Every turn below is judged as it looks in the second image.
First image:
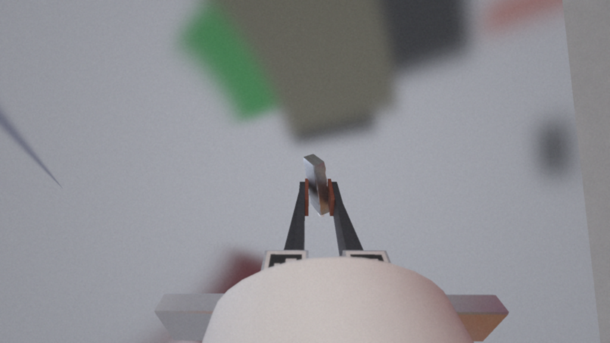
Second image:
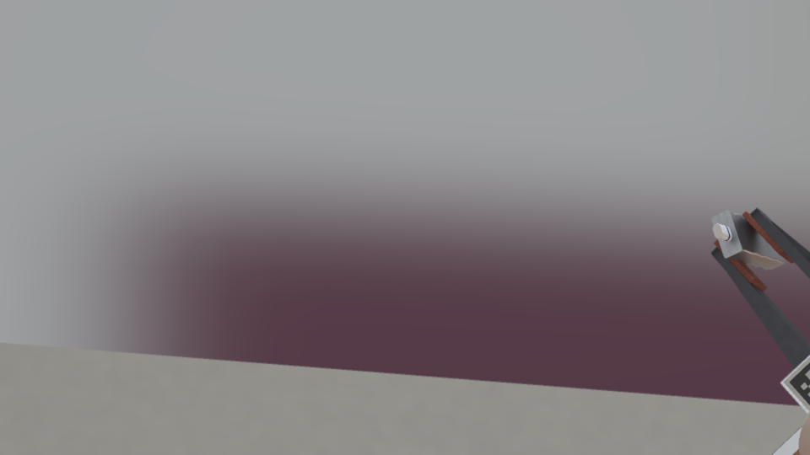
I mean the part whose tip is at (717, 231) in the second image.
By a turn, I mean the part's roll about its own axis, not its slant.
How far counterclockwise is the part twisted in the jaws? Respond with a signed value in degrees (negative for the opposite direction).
-24

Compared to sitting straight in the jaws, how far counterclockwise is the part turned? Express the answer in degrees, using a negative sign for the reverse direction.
-24
